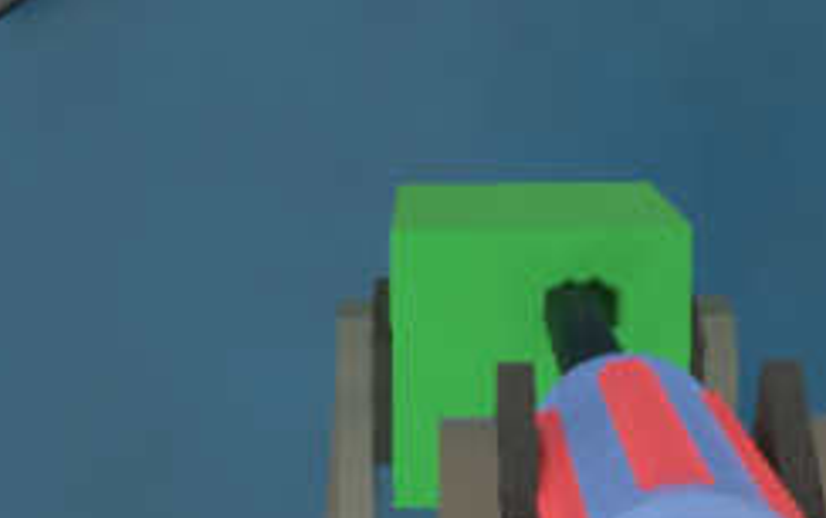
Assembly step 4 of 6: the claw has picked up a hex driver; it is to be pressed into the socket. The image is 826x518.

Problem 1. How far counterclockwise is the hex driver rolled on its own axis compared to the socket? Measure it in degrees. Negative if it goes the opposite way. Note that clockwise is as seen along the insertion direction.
-2
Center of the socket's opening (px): (593, 309)
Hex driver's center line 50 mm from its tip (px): (603, 394)
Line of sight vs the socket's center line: 9°
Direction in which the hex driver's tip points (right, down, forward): [0.03, -0.25, 0.97]
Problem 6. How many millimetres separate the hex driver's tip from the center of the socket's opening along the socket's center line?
Can't tell exactly when looking along the axis: probably 0 to 7 mm. A side view would settle it.
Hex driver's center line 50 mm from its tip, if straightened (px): (603, 394)
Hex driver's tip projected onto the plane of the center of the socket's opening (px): (568, 305)
